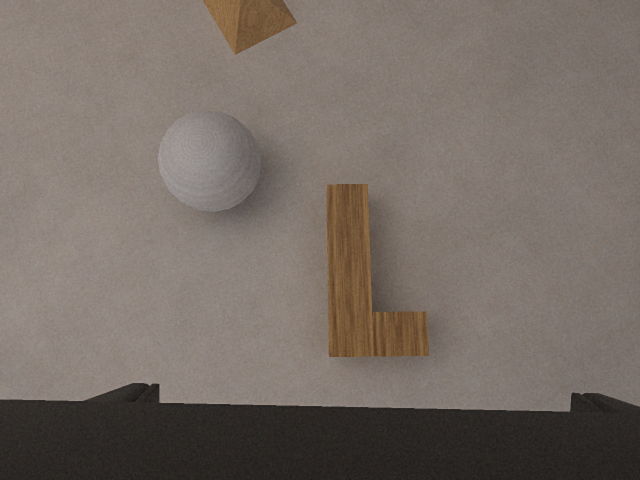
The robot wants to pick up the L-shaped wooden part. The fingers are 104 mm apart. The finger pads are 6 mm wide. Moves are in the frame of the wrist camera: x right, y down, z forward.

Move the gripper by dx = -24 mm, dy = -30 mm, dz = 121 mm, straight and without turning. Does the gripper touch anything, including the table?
No.
